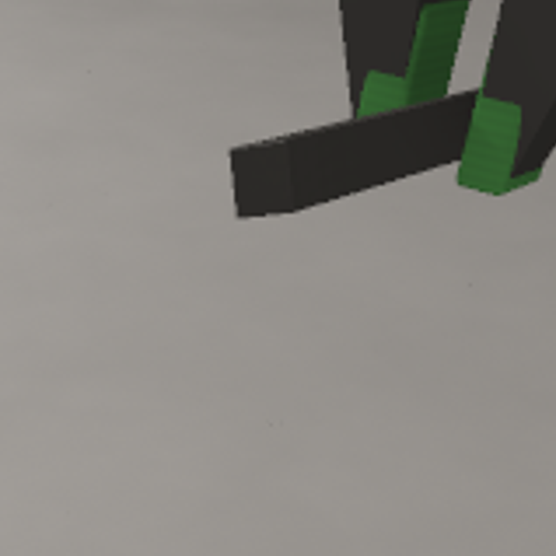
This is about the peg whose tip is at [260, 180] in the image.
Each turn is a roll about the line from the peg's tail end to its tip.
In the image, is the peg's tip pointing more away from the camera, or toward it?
toward
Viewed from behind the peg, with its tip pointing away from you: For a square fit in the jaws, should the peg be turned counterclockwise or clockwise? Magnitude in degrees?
counterclockwise, 20°
